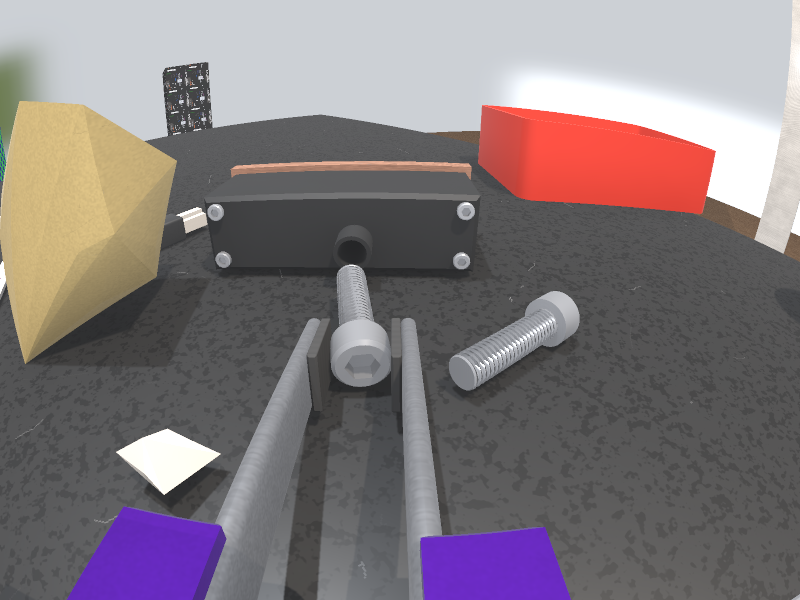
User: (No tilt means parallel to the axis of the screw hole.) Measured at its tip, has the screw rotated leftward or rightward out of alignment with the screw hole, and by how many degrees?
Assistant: Leftward, 9.1°
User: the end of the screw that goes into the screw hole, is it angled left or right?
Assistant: left
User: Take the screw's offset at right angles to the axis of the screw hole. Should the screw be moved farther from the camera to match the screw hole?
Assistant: No
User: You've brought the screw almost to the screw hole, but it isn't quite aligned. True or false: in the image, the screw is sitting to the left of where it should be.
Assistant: False
